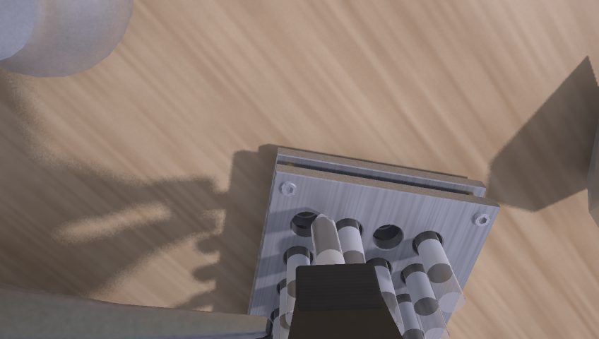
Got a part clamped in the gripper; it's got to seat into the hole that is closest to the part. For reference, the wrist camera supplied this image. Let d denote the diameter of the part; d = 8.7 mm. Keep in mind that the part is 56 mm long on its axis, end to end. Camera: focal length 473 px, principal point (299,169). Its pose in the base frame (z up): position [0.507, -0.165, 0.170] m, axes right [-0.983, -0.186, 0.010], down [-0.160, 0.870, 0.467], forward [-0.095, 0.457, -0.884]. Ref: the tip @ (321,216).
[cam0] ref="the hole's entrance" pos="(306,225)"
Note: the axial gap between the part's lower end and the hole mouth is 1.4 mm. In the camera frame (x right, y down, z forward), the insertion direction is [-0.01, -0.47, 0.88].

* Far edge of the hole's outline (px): (307,237)
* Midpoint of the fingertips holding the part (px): (335,301)
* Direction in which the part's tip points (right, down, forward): [-0.05, -0.40, 0.91]
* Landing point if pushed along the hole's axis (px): (320,214)

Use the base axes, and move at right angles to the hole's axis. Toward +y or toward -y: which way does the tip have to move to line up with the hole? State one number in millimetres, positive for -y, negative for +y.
-5.7

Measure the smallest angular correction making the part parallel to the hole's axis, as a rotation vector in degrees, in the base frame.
[-5, 2, 0]

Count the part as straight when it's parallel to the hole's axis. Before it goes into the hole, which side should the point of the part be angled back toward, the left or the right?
It should be angled back toward the right.

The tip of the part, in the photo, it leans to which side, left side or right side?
left

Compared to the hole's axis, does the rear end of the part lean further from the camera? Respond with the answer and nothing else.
No

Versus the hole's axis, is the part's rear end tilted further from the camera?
No

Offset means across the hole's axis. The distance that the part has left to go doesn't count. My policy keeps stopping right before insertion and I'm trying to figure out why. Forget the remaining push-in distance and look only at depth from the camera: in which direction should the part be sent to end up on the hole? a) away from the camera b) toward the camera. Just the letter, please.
a

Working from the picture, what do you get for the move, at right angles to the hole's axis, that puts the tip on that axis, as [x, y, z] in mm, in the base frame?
[4.3, 5.7, 0.0]
